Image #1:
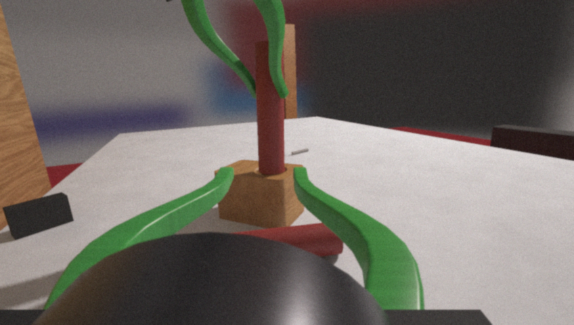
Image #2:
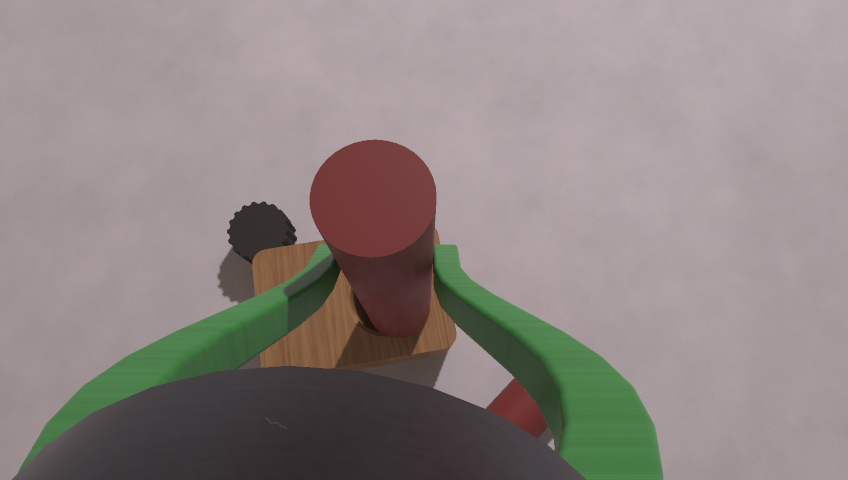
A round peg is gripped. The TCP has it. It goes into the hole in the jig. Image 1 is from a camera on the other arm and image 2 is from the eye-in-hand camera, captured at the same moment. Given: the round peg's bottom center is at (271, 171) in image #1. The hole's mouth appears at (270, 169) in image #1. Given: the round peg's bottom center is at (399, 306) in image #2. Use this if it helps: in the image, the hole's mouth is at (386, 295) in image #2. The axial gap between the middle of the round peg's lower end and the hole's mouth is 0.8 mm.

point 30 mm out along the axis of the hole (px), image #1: (268, 141)
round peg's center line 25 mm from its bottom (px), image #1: (271, 146)
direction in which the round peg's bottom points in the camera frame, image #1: [0.01, 0.97, 0.22]
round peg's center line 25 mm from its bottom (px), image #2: (396, 293)
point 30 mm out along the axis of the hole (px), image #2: (381, 282)
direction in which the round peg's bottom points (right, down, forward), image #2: [0.00, 0.31, 0.95]
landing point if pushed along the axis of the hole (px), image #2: (399, 306)
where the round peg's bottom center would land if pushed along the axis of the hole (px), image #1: (271, 171)

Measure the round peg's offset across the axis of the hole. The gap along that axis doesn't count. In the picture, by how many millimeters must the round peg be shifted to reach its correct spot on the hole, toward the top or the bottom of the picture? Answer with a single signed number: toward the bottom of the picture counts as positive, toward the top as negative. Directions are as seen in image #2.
-4.9 mm

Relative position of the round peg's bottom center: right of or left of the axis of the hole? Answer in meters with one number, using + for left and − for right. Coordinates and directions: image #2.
-0.0055

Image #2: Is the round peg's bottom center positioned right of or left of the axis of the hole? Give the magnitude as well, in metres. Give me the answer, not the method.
0.0055 m right

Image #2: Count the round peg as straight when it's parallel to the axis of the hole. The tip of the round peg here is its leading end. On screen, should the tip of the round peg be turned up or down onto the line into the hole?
up

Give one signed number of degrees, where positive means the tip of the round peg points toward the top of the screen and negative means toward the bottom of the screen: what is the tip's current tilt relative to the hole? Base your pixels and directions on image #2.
-2.9
